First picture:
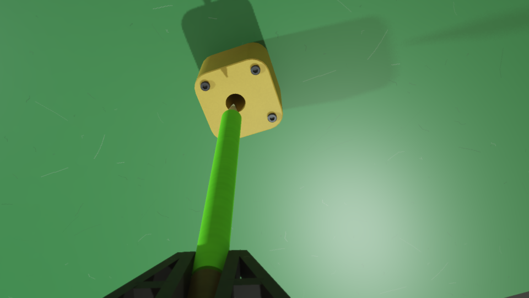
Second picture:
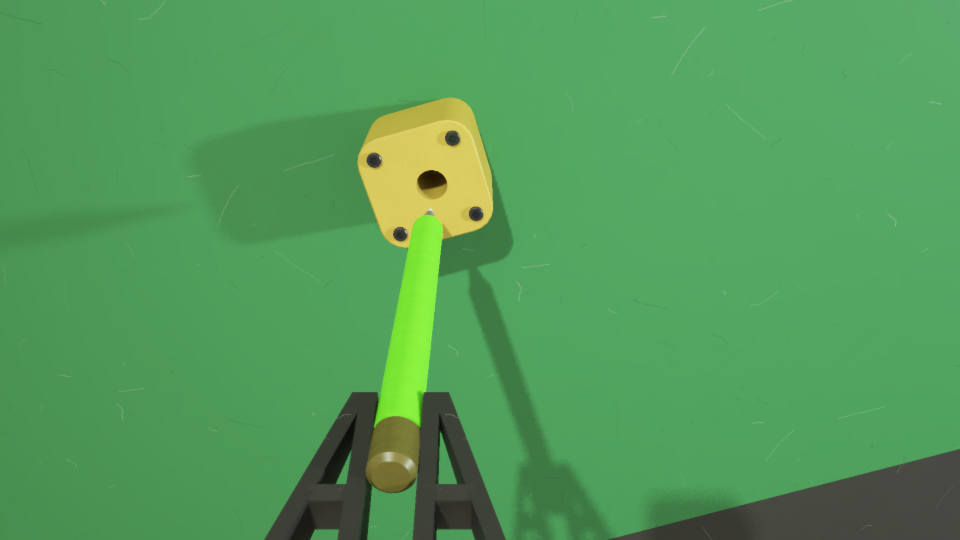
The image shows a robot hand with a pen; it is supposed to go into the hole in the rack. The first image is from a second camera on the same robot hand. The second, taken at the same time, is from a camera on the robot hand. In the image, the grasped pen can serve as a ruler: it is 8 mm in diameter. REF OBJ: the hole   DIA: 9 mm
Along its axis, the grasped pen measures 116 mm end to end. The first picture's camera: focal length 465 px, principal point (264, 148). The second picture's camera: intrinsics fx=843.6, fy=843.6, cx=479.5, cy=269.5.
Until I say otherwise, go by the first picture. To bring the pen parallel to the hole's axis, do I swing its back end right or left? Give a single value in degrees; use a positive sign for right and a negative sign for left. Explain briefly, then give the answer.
Leading end at (233, 104)
50 mm back along its center line: (225, 162)
If it were straight, that would be at (225, 162)
The difference has a component of 0.0 px left
At about 3.04 px/mm, that's 0.0 / 3.04 = 0.0 mm
Its back end leans asin(0.0 / 50) = 0° that way
So: 0
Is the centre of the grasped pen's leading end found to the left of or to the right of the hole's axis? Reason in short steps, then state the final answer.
Leading end at (233, 104), hole at (235, 103)
Gap along the axis ≈ 10.8 mm
Pushed straight in, it lands at (234, 95)
Its miss has a component of 1.7 px left
Scale that way ≈ 2.24 px/mm
Offset = 1.7 / 2.24 = 0.8 mm
So: Left
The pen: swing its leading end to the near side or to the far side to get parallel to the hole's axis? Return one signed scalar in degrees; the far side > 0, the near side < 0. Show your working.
If it were straight, the pen would be seen about 22° from end-on
It's seen about 22° from end-on
Its back end leans 22 - 22 = 0°
So: 0
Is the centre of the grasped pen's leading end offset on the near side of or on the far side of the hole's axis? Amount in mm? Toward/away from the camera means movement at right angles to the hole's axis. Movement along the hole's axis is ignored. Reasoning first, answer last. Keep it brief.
The first picture: leading end at (233, 104), hole at (235, 103)
The second picture: leading end at (430, 209), hole at (431, 184)
Let g be the gap along the axis, d the offset away from the first picture's camera, and s the offset to the right in the first picture
s ≈ -0.8 mm
In the first picture it looks 0.9 mm out along the axis: 0.38 g + 0.93 d = 0.9
In the second picture it looks 6.9 mm out along the axis: 0.33 g - 0.94 d - 0.02 s = 6.9
Solving: g = 10.9 mm, d = -3.5 mm
So: Near side, 3.5 mm
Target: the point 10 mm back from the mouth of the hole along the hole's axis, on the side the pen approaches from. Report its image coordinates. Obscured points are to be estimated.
(234, 111)
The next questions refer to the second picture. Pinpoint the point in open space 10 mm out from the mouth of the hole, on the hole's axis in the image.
(429, 196)
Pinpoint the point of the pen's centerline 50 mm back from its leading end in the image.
(418, 288)
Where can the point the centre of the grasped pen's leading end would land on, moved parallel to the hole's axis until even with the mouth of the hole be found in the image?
(432, 196)
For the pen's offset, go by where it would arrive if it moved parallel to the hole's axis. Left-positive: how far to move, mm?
0.7 mm
